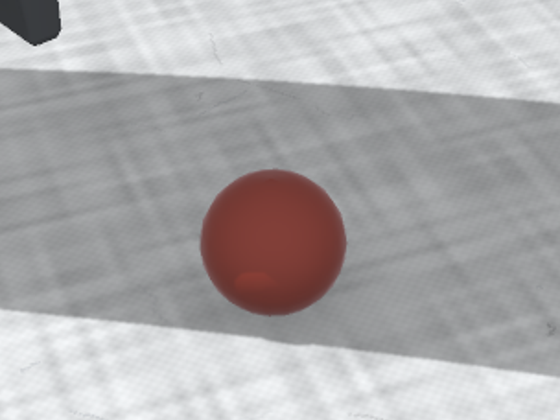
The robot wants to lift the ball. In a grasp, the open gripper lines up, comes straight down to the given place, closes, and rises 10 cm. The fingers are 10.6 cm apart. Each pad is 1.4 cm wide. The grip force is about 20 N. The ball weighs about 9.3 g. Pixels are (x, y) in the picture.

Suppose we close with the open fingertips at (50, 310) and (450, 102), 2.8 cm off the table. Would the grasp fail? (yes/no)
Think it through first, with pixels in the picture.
Way in: clear.
The fingers overlap it by 0.3 cm from their tips.
They meet a corner or a slope.
That's too steep for friction to hold.
Answer: yes
